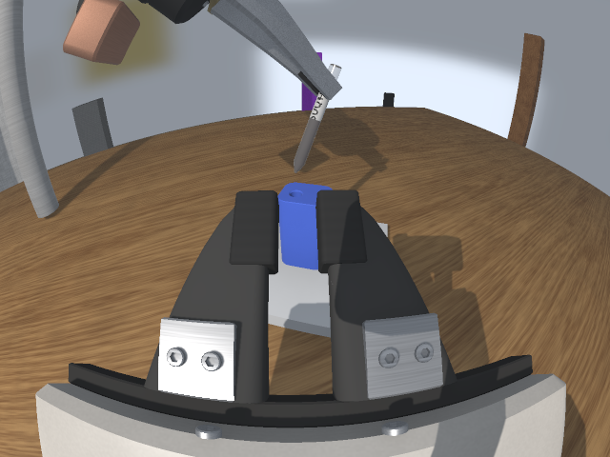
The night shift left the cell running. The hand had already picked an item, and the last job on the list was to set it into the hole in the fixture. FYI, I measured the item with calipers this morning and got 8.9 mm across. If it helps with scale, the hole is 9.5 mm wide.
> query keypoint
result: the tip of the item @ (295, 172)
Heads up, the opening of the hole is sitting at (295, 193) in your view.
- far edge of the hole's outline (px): (295, 190)
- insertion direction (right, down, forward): [0.00, 0.82, 0.57]
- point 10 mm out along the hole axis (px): (295, 181)
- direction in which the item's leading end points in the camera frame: [-0.34, 0.85, 0.39]
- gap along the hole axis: 0.0135 m
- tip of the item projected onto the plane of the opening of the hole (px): (295, 188)
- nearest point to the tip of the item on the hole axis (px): (295, 177)
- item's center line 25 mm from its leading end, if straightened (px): (295, 141)

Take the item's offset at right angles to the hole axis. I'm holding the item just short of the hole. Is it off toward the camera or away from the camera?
It's off away from the camera.

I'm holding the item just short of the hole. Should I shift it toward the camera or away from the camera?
I should shift it toward the camera.

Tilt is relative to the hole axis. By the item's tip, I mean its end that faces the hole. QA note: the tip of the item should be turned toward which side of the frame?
Right

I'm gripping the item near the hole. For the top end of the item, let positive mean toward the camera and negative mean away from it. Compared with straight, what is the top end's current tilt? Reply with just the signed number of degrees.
-10

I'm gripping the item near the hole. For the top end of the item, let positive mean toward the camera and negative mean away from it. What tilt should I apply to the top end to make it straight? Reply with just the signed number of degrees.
10
